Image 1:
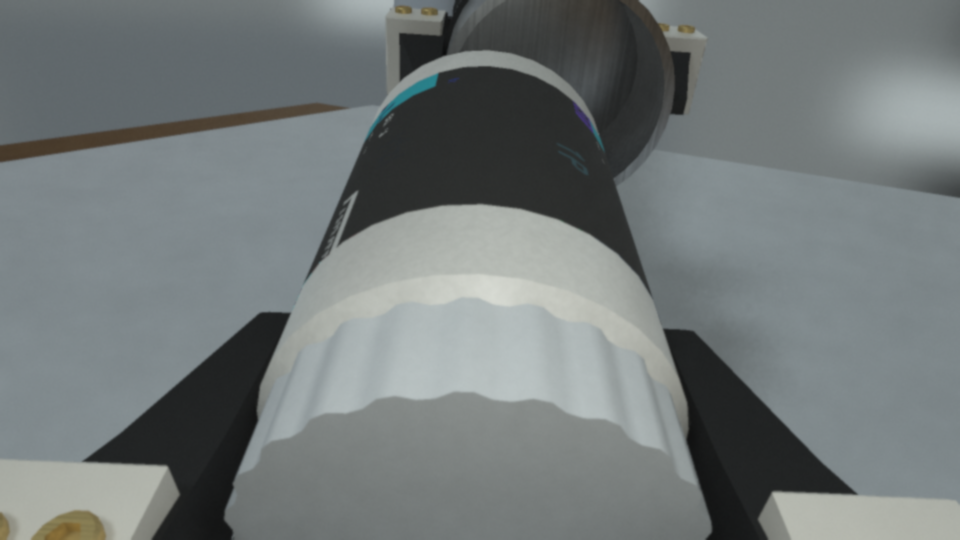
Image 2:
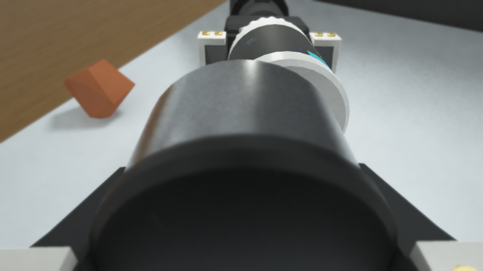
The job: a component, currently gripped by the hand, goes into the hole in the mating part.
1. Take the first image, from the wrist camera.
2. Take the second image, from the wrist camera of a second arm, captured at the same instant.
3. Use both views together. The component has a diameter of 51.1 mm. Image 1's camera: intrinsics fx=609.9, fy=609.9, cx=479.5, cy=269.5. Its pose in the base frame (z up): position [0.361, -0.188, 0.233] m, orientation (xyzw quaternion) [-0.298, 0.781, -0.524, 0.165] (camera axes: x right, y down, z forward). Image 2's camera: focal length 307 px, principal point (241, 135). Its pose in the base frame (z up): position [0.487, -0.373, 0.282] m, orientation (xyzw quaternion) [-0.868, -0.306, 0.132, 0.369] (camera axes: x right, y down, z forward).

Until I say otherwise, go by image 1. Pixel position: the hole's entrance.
(556, 101)
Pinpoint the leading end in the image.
(483, 166)
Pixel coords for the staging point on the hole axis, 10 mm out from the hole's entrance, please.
(560, 113)
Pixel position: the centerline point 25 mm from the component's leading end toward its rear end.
(481, 225)
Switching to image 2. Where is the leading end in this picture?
(285, 123)
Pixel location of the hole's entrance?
(241, 149)
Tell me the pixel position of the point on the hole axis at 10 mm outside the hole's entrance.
(241, 131)
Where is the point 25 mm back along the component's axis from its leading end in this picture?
(278, 97)
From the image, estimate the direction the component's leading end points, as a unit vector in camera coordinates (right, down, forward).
[0.00, 0.52, -0.85]
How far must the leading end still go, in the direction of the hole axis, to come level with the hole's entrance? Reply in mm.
26 mm
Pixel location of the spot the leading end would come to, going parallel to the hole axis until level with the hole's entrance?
(295, 167)
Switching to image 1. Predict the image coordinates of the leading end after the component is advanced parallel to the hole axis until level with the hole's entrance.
(484, 126)
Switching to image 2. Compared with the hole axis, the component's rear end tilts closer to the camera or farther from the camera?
Farther
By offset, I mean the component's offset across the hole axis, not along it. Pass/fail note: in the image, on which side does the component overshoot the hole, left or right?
Right
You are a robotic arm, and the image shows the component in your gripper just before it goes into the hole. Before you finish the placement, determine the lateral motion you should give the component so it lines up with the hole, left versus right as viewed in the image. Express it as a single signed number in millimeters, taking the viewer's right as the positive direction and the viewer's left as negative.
-16 mm
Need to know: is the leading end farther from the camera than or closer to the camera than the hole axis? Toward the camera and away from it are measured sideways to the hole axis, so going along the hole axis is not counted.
Farther
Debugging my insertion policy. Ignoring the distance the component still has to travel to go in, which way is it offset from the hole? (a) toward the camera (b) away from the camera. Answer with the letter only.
b
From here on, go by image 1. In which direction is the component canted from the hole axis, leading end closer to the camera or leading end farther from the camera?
Closer
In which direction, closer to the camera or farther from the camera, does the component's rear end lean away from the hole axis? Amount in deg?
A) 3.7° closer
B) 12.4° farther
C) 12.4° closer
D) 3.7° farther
D
